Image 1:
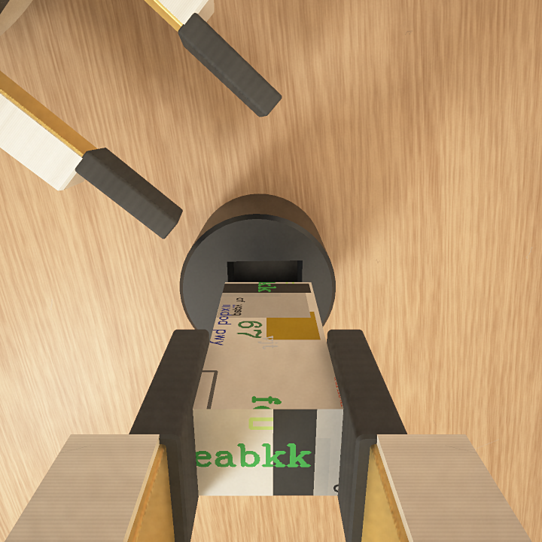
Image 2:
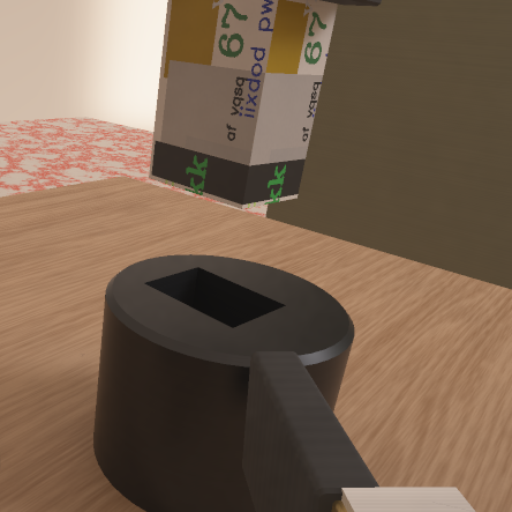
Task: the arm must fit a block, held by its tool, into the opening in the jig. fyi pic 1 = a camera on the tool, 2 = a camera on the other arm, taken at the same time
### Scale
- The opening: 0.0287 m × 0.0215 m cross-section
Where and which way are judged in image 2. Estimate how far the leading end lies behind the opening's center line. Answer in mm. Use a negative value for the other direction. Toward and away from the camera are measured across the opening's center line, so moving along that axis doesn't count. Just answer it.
-1
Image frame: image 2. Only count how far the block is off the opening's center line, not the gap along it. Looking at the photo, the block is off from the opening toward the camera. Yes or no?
Yes
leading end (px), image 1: (268, 311)
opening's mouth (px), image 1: (265, 287)
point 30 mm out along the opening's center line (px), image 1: (264, 321)
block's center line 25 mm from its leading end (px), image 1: (268, 349)
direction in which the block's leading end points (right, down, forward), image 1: [0.00, -0.33, 0.94]
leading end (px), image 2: (221, 187)
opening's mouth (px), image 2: (213, 294)
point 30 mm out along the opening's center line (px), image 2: (232, 176)
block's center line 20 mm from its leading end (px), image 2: (235, 98)
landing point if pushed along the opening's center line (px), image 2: (204, 294)
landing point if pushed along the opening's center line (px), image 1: (268, 282)
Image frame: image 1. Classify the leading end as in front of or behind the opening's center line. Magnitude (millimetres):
2 mm in front
